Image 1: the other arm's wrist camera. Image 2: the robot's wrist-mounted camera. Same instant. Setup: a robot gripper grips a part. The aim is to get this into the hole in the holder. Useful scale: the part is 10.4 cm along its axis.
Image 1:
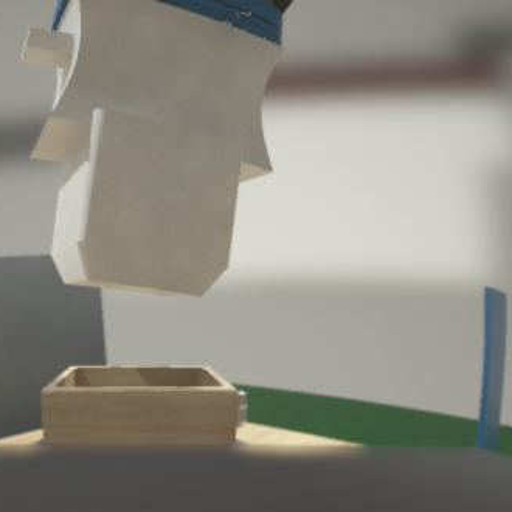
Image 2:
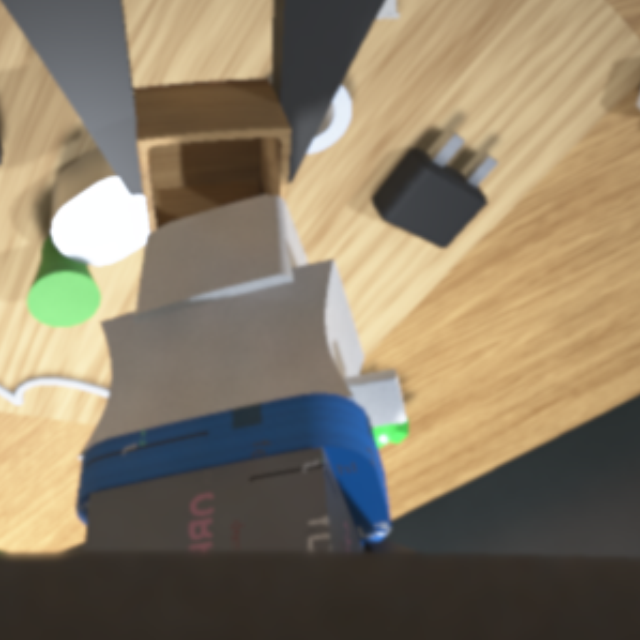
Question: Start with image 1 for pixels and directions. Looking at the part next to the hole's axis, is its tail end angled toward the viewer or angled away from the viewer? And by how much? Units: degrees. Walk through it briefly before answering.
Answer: Tip at [129, 288]
50 mm back along its center line: [158, 74]
If it were straight, that would be at [129, 72]
The difference has a component of 0.2 px toward the viewer
At about 1.99 px/mm, that's 0.2 / 1.99 = 0.1 mm
Its tail end leans asin(0.1 / 50) = 0° that way
=> 0°

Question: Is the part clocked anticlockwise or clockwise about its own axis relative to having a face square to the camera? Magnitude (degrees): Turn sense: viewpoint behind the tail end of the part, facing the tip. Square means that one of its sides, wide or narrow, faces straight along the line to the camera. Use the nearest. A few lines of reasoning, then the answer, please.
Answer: Across its tip, its midline runs from [73, 282] to [180, 296]
Square to the camera, that would run from [72, 282] to [185, 295]
So it's rolled about 18° anticlockwise
=> 18° anticlockwise

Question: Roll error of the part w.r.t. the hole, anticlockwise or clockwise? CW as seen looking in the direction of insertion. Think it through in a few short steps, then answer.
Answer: Across its tip, its midline runs from [73, 282] to [180, 296]
Matched to the hole, that would run from [73, 282] to [185, 295]
So it's rolled about 19° anticlockwise
=> anticlockwise

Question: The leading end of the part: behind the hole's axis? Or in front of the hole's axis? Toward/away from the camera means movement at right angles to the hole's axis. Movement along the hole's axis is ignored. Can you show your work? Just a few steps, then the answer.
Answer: Image 1: tip at [129, 288], hole at [139, 375]
Image 2: tip at [235, 247], hole at [216, 193]
Let g be the gap along the axis, d the offset away from image 1's camera, and s the offset to the right in image 1
s ≈ -2.1 mm
In image 1 it looks 18.2 mm out along the axis: 0.99 g + 0.13 d = 18.2
In image 2 it looks 13.1 mm out along the axis: 0.55 g + 0.83 d - 0.1 s = 13.1
Solving: g = 17.9 mm, d = 3.7 mm
=> behind

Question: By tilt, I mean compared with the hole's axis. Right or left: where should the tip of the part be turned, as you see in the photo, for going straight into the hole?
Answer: right

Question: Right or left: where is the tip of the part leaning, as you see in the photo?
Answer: left

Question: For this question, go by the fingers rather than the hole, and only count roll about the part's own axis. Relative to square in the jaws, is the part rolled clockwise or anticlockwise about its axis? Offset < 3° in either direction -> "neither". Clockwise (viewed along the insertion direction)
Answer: anticlockwise
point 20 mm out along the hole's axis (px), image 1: [139, 277]
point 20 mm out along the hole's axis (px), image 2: [226, 241]
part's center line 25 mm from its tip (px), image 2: [235, 323]
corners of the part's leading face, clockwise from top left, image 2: [165, 224], [270, 193], [301, 272], [205, 296]
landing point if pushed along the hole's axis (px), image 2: [226, 205]
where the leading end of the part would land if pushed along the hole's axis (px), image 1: [129, 373]
